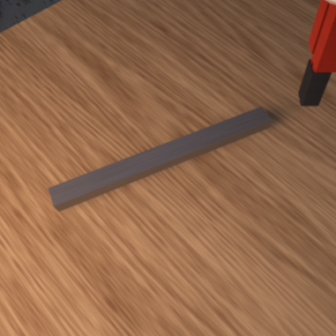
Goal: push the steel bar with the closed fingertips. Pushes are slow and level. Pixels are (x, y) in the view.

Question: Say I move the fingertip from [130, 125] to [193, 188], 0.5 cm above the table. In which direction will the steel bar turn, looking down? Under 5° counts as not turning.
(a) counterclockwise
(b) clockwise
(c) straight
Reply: a
